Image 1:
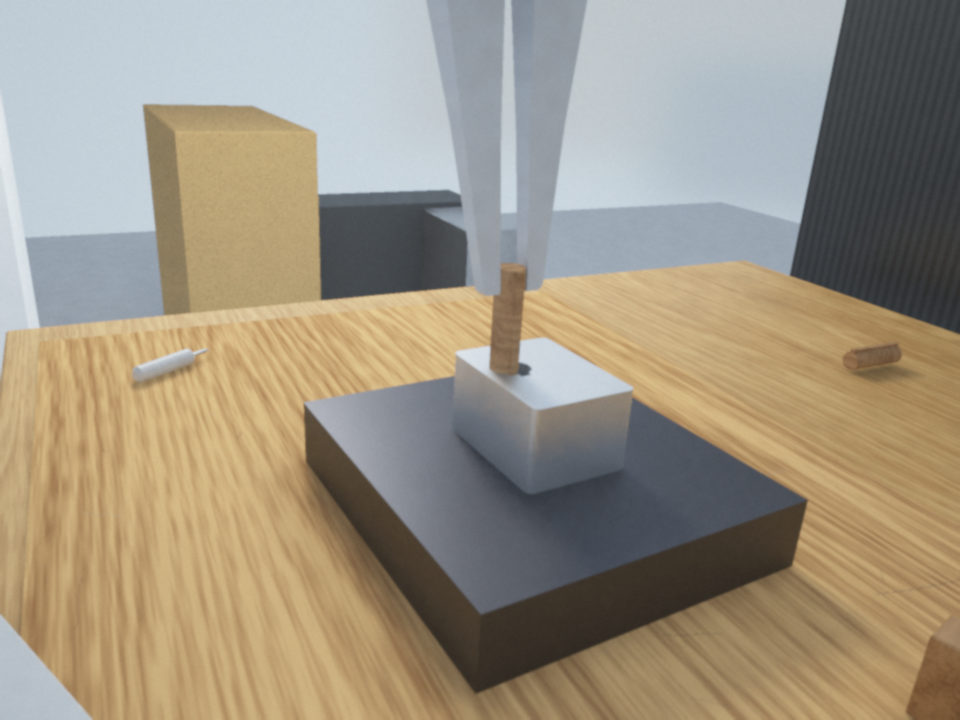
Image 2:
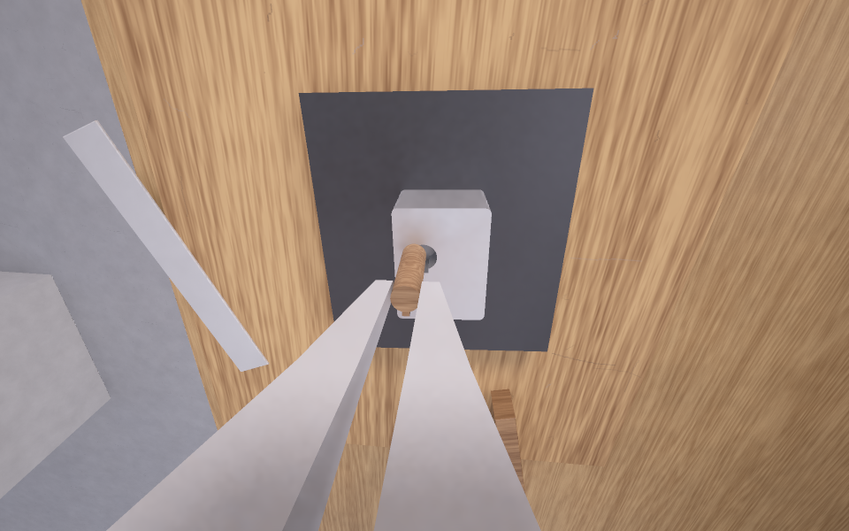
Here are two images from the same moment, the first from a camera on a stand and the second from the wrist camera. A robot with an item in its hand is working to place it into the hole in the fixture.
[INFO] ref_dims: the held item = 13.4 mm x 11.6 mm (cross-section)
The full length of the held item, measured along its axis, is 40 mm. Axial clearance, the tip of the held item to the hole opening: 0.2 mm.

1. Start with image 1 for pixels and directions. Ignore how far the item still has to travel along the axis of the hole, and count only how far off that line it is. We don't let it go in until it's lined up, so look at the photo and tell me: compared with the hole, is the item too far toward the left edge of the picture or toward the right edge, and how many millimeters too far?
Toward the left edge, 4 mm

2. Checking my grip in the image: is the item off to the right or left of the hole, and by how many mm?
Left, 4 mm

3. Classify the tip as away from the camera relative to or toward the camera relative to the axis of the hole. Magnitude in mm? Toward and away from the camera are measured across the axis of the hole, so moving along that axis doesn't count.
1 mm toward

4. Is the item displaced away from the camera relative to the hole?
No

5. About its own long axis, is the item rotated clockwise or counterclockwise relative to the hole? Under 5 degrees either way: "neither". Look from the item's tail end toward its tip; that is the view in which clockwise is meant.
neither

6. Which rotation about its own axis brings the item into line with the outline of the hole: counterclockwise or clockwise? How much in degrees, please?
1 degree counterclockwise
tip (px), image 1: [503, 368]
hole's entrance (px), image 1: [514, 367]
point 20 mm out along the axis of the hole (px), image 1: [518, 319]
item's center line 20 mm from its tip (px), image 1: [507, 319]
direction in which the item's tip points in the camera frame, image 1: [-0.05, 0.93, 0.37]
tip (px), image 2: [414, 255]
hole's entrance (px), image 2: [423, 257]
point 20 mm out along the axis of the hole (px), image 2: [420, 276]
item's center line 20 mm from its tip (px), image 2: [410, 274]
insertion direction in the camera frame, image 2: [0.06, -0.44, 0.90]
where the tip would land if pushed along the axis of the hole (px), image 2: [414, 254]
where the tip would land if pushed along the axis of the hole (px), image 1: [503, 368]

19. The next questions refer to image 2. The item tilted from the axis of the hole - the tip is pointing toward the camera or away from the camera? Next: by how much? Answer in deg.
0 degrees

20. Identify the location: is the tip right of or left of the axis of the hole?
left

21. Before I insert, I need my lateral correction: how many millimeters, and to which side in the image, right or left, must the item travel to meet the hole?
5 mm, right
